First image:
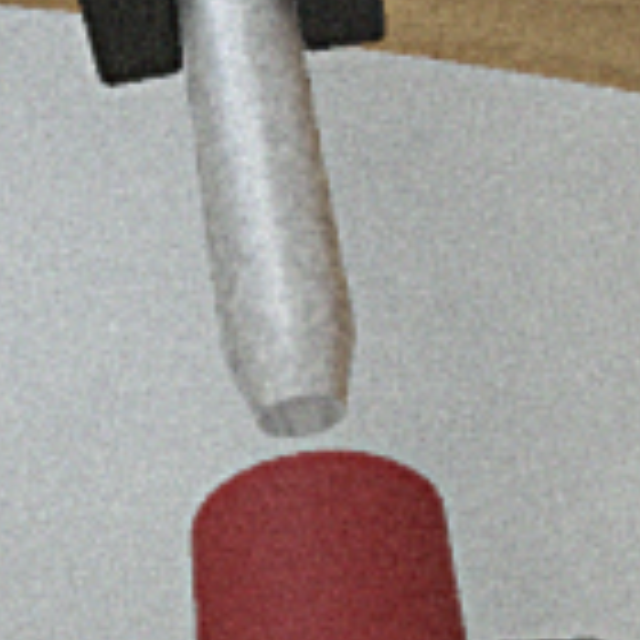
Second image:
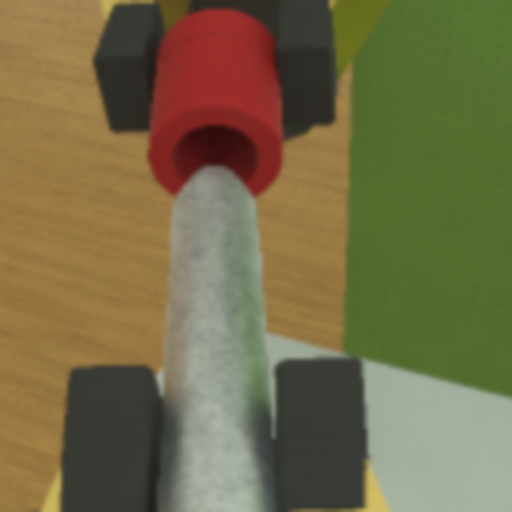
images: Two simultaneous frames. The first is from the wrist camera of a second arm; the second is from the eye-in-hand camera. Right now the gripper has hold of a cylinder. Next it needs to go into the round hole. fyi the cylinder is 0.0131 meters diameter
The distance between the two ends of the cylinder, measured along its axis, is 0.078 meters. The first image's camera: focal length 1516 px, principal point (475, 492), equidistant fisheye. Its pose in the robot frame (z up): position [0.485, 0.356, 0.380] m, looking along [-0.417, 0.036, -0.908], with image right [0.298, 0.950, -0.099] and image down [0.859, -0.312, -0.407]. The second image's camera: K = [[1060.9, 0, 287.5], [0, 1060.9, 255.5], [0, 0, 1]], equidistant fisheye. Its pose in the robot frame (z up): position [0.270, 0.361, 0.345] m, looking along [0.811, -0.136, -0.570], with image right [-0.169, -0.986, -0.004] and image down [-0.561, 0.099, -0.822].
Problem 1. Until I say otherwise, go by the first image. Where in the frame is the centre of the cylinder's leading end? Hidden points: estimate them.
(301, 416)
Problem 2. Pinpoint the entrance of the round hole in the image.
(318, 525)
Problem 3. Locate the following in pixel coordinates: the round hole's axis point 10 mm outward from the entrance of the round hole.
(308, 438)
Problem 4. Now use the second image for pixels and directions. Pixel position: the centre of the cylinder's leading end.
(214, 188)
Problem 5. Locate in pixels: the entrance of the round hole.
(215, 159)
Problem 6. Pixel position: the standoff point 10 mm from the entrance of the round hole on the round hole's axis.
(214, 198)
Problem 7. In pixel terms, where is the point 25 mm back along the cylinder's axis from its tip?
(215, 275)
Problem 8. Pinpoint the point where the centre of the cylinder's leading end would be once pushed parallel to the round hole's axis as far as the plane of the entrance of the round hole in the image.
(215, 147)
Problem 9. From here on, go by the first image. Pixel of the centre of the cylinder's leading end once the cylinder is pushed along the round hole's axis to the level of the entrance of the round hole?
(310, 510)
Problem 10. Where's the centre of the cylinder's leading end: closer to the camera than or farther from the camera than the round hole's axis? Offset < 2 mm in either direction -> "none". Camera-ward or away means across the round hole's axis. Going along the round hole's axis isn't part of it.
closer
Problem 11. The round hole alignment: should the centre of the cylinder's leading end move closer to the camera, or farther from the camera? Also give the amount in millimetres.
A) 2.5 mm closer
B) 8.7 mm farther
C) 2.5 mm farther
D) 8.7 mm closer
C
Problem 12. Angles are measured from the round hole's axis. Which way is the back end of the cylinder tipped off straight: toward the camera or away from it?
The back end is tipped toward the camera.
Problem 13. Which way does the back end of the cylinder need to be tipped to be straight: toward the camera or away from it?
The back end needs to be tipped away from the camera.
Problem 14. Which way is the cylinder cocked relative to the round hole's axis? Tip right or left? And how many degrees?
3° right
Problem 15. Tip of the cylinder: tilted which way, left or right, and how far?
3° to the right
